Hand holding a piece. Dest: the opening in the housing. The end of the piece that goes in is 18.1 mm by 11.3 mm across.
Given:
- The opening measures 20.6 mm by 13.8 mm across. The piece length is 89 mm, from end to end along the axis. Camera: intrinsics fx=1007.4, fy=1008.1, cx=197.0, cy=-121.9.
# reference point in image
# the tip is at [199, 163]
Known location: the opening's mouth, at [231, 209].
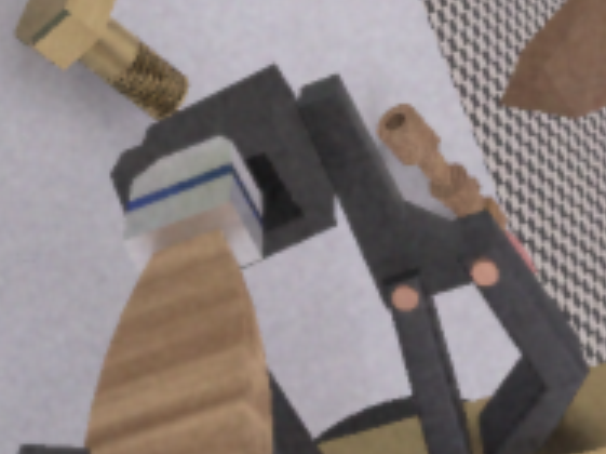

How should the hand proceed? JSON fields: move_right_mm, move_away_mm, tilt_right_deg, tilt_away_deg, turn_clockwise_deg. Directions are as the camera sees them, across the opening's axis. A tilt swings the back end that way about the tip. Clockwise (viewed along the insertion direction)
{"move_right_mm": 6.7, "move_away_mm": 8.6, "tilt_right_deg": -3, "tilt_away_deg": -4, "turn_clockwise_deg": -5}
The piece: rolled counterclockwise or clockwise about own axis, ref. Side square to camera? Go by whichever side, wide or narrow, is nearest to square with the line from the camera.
Counterclockwise
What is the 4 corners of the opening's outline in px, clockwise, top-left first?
[160, 202], [262, 153], [302, 216], [201, 264]
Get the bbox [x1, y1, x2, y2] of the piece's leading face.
[160, 135, 237, 190]
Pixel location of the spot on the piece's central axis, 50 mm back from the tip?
[180, 403]
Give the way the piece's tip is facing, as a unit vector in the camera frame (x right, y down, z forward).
[0.05, -0.33, 0.94]
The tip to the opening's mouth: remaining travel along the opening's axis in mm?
1 mm
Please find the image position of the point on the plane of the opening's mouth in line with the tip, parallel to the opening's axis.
[199, 160]
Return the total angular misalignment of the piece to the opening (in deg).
5 deg
